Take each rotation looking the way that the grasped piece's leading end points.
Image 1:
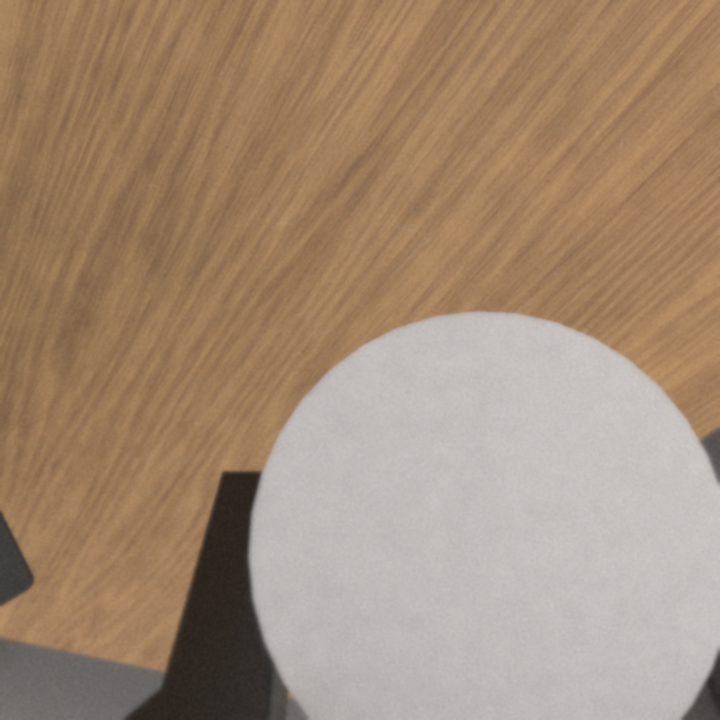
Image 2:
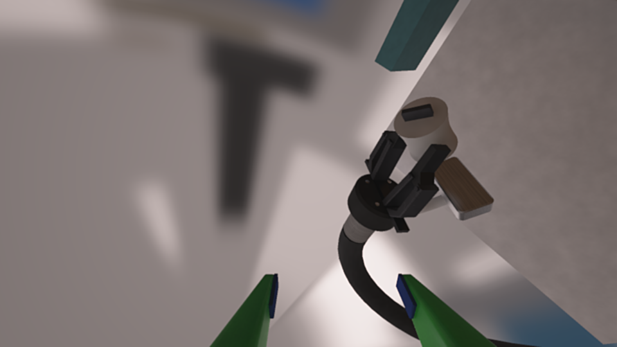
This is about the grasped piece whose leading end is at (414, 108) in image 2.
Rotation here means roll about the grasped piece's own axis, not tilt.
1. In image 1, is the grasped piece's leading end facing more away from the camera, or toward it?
away
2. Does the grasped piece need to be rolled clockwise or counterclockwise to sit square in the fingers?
clockwise
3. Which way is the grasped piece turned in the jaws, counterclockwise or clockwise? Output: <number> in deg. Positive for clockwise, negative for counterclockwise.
-32
